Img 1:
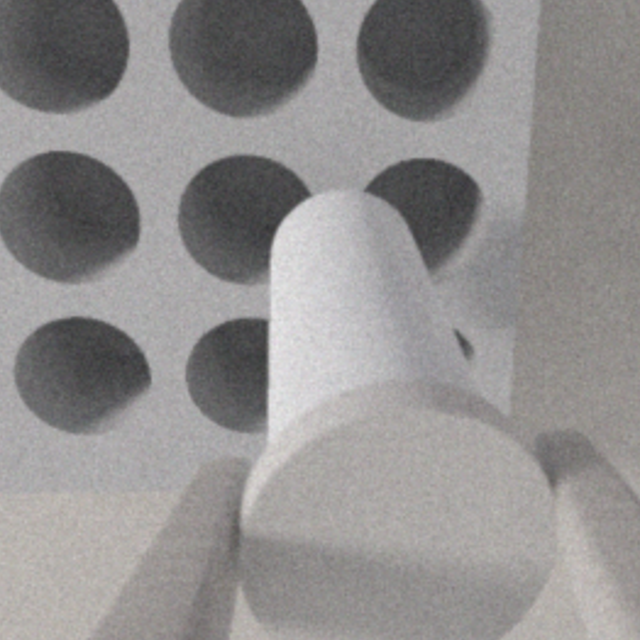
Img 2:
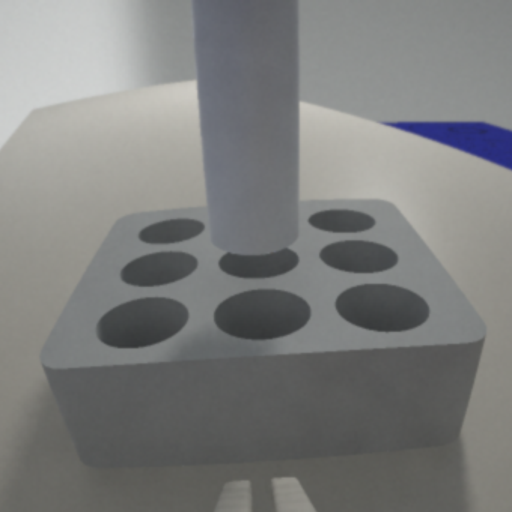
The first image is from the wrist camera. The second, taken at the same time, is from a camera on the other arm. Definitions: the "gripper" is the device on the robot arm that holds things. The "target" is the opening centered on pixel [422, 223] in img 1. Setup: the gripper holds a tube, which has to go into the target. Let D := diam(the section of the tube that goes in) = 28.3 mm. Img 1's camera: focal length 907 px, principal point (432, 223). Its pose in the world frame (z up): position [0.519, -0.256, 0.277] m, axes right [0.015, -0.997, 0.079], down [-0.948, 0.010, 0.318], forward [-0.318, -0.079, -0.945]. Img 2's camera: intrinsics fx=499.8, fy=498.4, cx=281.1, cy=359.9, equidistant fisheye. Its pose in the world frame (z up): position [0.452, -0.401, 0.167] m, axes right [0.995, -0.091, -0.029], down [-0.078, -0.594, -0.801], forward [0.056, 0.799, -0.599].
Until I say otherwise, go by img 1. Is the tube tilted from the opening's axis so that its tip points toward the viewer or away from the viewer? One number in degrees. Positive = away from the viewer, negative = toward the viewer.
0
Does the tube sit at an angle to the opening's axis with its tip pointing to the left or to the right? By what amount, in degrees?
Left, 5 deg
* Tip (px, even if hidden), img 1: (343, 256)
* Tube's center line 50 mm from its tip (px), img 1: (366, 371)
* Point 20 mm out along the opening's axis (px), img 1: (429, 255)
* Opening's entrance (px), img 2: (262, 312)
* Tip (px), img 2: (254, 236)
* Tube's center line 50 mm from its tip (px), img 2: (247, 80)
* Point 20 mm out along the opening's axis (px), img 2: (258, 253)
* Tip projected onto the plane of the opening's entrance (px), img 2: (257, 286)
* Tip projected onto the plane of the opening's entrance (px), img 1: (344, 227)
